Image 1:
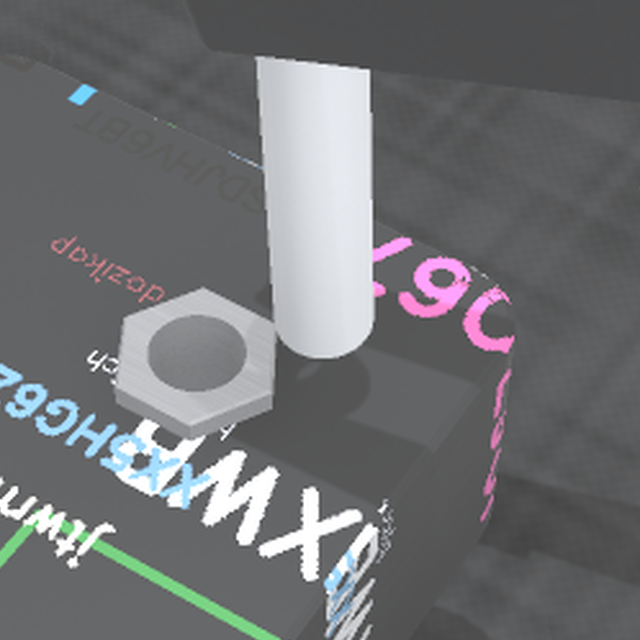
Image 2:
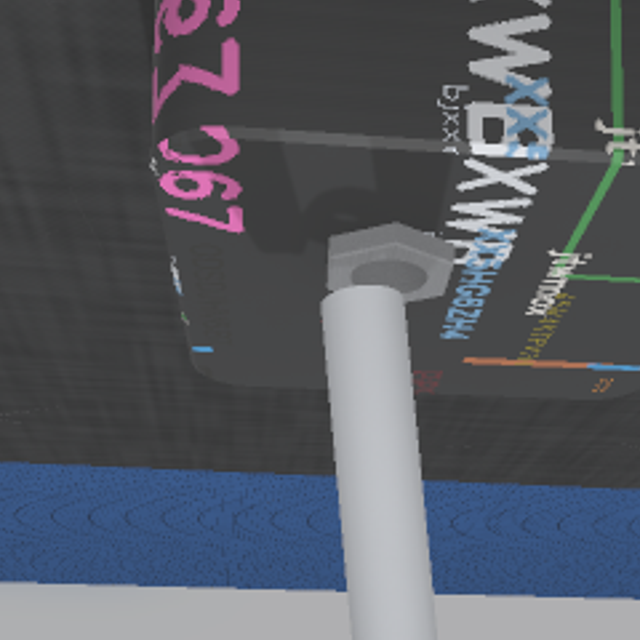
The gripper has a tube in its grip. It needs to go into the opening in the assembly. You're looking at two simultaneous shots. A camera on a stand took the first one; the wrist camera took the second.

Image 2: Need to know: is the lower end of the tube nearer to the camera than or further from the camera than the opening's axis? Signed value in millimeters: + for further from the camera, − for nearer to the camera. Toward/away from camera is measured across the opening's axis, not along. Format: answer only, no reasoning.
-16.4
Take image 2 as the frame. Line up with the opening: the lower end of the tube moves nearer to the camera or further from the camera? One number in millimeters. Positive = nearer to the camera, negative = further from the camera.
-16.4
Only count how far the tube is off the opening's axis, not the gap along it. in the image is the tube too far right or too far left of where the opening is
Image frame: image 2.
too far left
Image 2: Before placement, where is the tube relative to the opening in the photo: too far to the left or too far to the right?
It's too far to the left.
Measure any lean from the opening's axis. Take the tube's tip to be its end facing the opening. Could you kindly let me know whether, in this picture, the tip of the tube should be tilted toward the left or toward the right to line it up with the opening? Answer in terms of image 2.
The tip should be tilted toward the right.
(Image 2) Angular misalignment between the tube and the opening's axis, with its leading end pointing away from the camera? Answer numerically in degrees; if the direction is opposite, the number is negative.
-1
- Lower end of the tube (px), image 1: (324, 317)
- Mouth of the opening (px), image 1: (197, 352)
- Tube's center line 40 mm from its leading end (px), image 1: (315, 115)
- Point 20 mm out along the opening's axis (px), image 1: (195, 252)
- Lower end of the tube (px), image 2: (362, 303)
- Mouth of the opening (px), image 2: (389, 278)
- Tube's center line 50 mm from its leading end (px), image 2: (393, 624)
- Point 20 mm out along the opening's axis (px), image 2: (388, 392)
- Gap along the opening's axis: 11.9 mm
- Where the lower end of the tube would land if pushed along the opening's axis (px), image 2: (362, 229)
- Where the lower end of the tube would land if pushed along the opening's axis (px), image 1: (321, 376)
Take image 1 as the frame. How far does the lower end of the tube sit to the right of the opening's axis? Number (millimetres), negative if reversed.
16.5
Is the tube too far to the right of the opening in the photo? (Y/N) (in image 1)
Y
